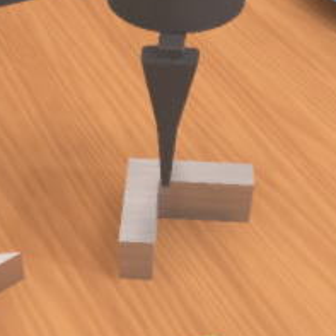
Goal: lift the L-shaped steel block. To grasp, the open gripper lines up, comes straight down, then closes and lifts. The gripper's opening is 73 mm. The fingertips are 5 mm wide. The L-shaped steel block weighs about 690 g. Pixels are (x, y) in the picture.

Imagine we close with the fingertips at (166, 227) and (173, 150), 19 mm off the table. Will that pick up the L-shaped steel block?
Yes
